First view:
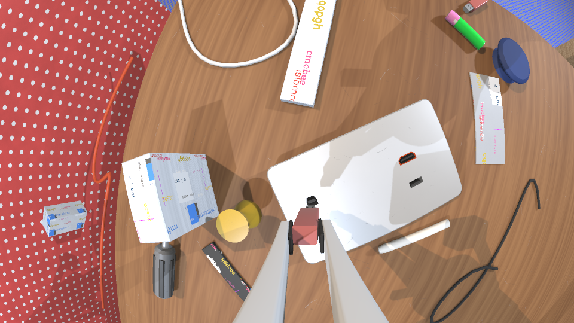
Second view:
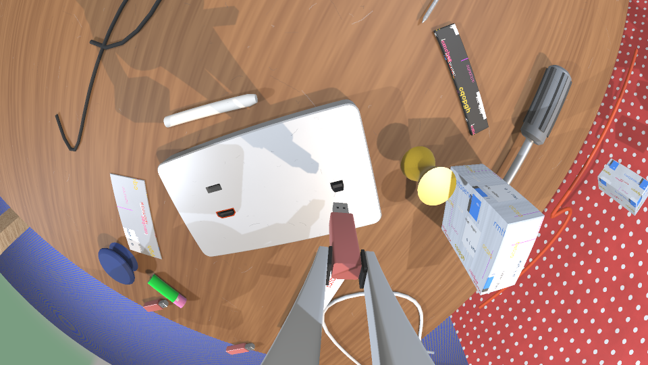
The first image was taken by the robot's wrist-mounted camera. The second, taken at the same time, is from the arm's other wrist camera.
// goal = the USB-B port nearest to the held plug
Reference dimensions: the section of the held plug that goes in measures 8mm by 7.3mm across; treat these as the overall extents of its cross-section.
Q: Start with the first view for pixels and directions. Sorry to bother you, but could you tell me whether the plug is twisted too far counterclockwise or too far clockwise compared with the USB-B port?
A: Clockwise
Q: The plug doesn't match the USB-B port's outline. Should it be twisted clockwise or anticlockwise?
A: anticlockwise
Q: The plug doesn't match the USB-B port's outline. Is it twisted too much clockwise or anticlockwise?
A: clockwise
